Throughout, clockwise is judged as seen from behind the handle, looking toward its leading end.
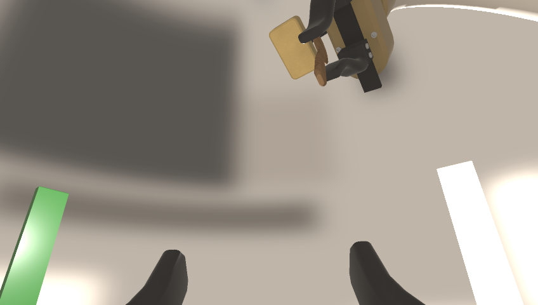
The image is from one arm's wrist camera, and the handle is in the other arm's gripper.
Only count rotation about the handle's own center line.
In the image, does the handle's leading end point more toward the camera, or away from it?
Toward

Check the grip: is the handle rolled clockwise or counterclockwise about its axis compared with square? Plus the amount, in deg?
0°
